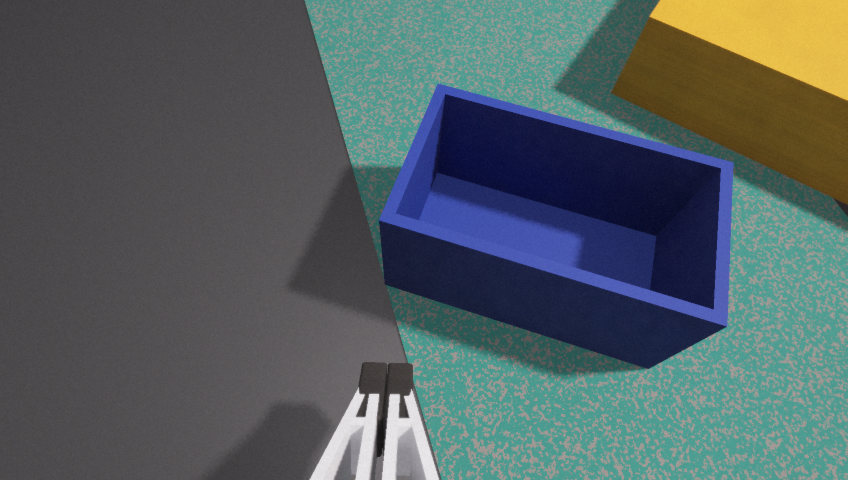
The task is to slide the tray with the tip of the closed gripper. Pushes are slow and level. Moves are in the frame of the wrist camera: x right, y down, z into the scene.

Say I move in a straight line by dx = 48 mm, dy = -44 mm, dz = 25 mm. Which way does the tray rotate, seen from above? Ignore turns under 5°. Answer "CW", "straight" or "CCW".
straight
